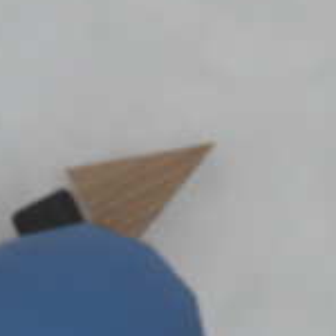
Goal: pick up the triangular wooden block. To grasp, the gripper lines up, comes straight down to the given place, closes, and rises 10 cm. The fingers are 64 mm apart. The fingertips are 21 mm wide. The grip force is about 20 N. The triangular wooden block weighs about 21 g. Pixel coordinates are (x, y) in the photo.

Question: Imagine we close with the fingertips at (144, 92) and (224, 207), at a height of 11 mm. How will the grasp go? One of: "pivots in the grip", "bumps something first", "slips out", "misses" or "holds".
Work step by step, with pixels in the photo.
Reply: Way in: clear.
The fingers overlap it by 12 mm from their tips.
Width at the pads: 16 mm
Once gripped, the pads press on it about 20° from head-on.
Weight: about 21 g
Center of mass: (134, 191), 29 mm horizontally from the middle of where it's gripped
The pads can hold that.
Answer: holds
